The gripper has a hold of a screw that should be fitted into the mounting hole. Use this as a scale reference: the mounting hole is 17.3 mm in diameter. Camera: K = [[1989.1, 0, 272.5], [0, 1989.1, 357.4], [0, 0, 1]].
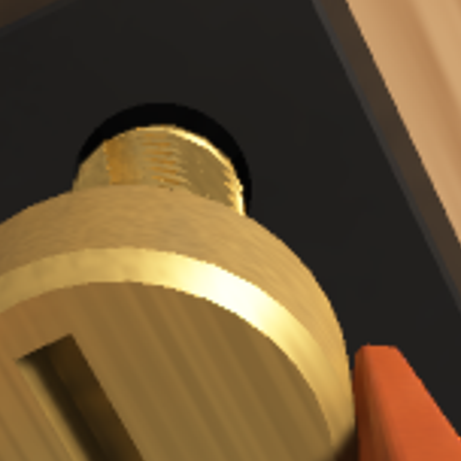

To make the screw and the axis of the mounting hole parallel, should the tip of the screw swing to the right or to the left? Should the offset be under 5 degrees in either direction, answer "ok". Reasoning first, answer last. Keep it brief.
Tip at (157, 207)
50 mm back along its center line: (128, 433)
If it were straight, that would be at (119, 438)
The difference has a component of 7.8 px to the right
At about 14.99 px/mm, that's 7.8 / 14.99 = 0.5 mm
Its tail end leans asin(0.5 / 50) = 1° that way, so its tip points to the left
Answer: ok
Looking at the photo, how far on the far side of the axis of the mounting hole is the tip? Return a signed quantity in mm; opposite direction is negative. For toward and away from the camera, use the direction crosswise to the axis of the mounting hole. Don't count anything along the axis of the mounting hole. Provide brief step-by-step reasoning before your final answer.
Tip at (157, 207), mounting hole at (161, 190)
Gap along the axis ≈ 11.7 mm
Pushed straight in, it lands at (164, 169)
Its miss has a component of 20.4 px nearer to the camera
Scale that way ≈ 9.99 px/mm
Offset = 20.4 / 9.99 = 2.0 mm
Answer: -2.0
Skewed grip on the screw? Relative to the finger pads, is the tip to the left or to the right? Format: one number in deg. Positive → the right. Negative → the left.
-1
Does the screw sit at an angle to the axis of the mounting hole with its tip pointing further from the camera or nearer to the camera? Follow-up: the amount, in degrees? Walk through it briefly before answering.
If it were straight, the screw would be seen about 18° from end-on
It's seen about 18° from end-on
Its tail end leans 18 - 18 = 0°
Answer: 0 degrees
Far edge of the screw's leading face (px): (145, 282)
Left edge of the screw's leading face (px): (78, 194)
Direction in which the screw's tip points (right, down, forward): [-0.01, -0.37, 0.93]
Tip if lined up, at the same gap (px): (155, 228)
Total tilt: 1 degree
